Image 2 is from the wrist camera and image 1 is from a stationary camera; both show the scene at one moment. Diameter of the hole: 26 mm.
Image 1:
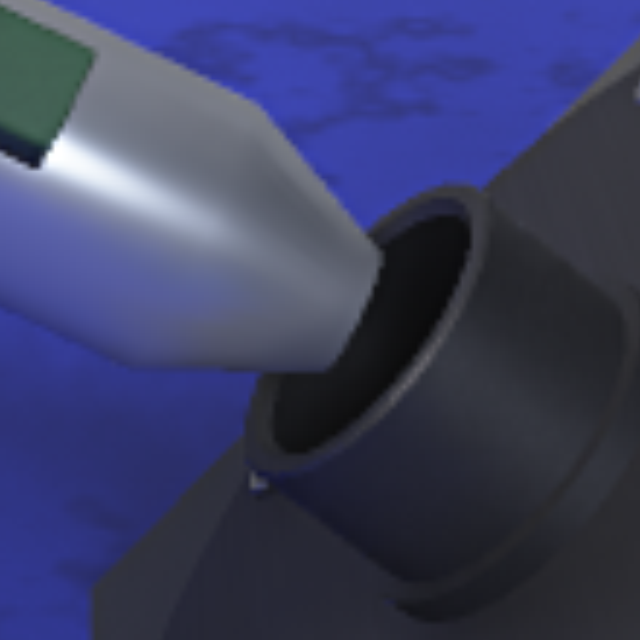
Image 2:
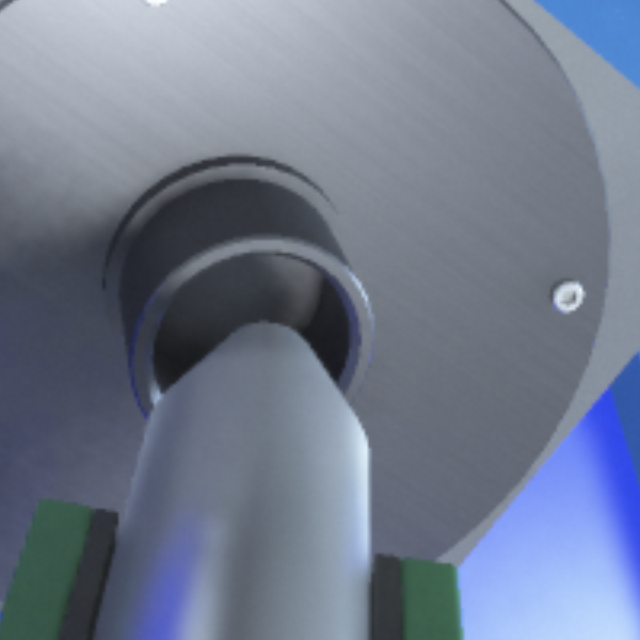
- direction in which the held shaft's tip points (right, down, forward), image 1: [0.90, 0.43, 0.09]
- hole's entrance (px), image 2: (254, 353)
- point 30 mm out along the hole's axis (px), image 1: (103, 124)

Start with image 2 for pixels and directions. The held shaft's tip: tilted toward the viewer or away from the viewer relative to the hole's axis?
toward

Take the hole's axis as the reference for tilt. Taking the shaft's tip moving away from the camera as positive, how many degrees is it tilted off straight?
-2°
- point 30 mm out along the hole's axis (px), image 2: (311, 523)
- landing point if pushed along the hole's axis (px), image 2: (264, 352)
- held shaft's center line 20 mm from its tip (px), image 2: (251, 487)
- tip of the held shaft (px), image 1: (351, 312)
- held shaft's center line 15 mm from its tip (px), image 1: (198, 238)
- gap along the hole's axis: 1.9 mm
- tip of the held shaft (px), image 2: (267, 361)

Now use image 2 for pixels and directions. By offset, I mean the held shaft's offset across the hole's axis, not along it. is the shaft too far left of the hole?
no

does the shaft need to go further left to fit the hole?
yes
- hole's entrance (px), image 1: (360, 326)
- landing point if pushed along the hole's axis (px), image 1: (368, 324)
